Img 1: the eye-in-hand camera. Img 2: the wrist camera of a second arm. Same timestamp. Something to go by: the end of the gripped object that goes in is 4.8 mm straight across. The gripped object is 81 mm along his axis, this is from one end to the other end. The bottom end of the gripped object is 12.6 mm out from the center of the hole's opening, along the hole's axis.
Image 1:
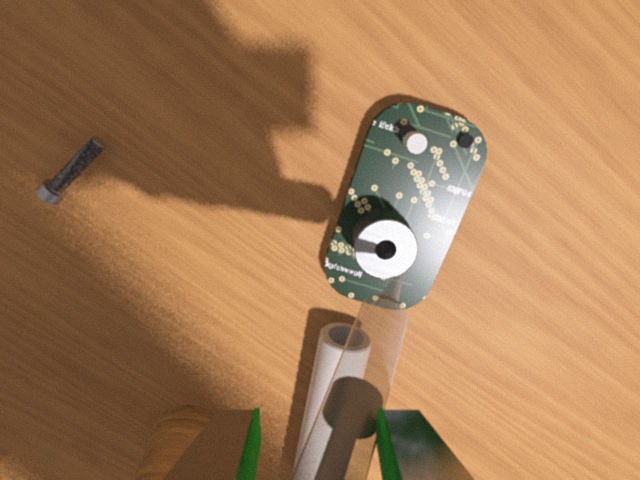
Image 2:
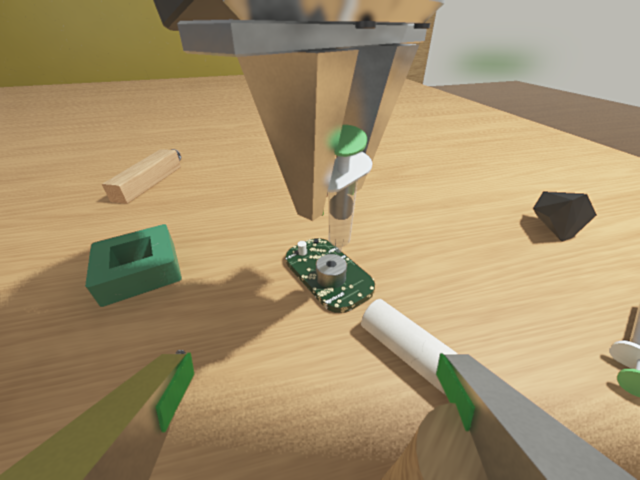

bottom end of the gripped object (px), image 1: (395, 280)
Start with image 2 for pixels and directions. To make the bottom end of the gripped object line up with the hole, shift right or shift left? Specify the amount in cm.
left, 0.4 cm
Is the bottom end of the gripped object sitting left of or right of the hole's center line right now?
right
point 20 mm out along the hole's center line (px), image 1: (395, 278)
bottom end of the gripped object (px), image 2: (338, 249)
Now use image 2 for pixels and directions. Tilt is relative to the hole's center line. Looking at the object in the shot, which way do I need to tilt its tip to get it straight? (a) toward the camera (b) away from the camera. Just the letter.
a
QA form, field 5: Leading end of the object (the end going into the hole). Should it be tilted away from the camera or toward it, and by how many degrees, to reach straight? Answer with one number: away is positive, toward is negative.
-22°
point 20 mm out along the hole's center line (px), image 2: (331, 238)
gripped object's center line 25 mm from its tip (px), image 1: (373, 345)
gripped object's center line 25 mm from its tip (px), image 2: (340, 226)
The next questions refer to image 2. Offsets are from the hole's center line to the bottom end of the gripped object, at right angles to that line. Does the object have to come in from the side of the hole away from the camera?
No
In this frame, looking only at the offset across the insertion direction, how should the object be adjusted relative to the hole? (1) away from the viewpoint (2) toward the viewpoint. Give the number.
1
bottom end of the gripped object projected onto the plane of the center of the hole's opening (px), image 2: (337, 265)
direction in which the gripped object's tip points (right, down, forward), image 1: [0.34, -0.51, 0.79]
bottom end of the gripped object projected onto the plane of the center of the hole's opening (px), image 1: (389, 262)
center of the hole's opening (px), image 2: (331, 263)
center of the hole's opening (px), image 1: (385, 249)
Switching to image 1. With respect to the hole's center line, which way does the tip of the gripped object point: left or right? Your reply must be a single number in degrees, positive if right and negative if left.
22
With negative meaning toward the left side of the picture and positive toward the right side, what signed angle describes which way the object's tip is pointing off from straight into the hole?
+22°
